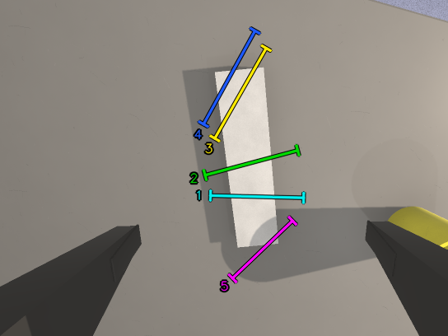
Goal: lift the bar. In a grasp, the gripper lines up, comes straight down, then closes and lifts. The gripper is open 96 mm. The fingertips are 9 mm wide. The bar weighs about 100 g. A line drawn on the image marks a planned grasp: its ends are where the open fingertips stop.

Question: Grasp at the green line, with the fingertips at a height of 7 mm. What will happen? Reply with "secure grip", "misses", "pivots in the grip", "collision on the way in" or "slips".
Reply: secure grip
